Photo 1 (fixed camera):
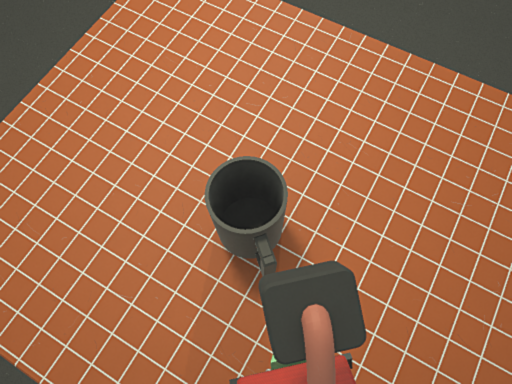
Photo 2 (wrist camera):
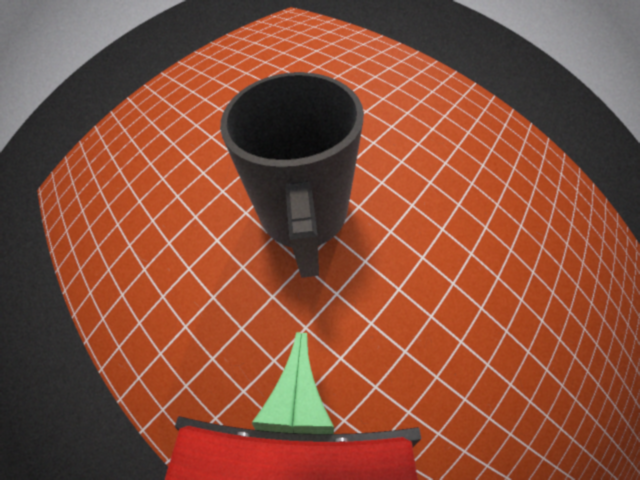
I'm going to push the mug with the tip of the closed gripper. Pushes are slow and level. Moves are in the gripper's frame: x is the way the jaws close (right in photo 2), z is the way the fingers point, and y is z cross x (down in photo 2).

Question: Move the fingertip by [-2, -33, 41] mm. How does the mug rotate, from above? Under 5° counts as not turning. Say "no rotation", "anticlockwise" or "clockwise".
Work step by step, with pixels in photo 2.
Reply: The push goes from [302, 339] to [300, 243].
In photo 2, it goes mostly up.
The center of mass is at [299, 182]. Projected to the push's height, it's at [298, 175].
The push's line passes through the center of mass.
Pushing up, through the center of mass, slides it with almost no turn.
Answer: no rotation

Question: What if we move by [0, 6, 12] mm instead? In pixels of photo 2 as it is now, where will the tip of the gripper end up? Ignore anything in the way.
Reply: [304, 329]
